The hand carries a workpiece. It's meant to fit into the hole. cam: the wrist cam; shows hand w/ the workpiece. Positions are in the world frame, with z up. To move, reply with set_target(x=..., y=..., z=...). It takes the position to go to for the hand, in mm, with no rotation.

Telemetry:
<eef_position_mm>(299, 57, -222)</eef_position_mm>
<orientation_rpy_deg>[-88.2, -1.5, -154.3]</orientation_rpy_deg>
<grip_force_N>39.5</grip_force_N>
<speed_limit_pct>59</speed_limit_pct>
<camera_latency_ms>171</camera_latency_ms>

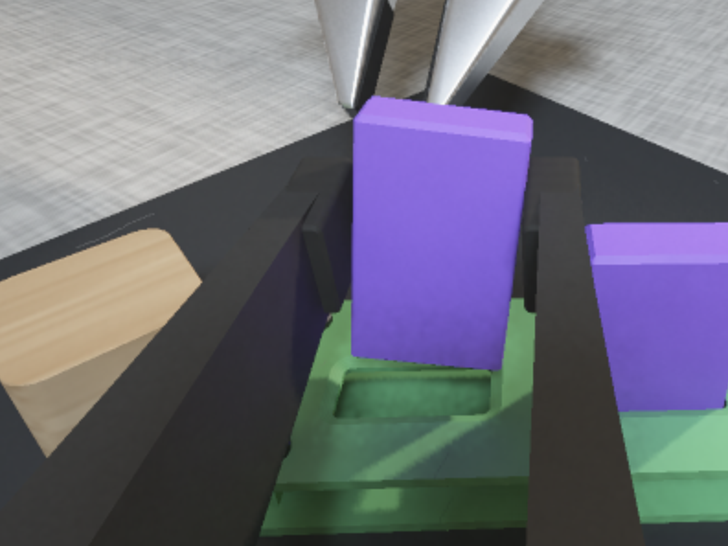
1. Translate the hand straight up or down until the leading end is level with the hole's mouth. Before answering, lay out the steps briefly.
Now at (299, 57, -222)
Move by (0, 0, -5)
x: 299 + 0 = 299
y: 57 + 0 = 57
z: -222 - 5 = -227
=> set_target(x=299, y=57, z=-227)
